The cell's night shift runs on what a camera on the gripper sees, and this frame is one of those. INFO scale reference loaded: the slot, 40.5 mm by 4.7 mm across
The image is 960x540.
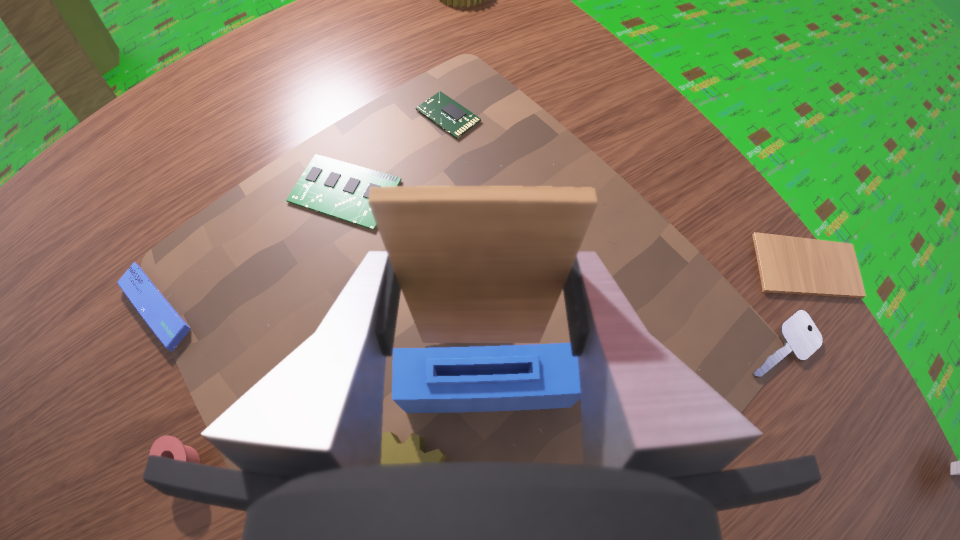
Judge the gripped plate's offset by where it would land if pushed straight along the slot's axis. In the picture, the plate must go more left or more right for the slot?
More right
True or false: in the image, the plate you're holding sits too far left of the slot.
True
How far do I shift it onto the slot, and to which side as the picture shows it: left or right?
1 mm to the right
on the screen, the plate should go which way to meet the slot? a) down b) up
a
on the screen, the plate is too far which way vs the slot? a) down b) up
b
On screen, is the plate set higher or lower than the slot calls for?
higher
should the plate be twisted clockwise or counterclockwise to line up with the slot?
counterclockwise
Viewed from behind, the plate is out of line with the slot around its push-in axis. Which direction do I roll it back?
Counterclockwise
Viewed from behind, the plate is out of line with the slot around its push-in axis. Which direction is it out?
Clockwise
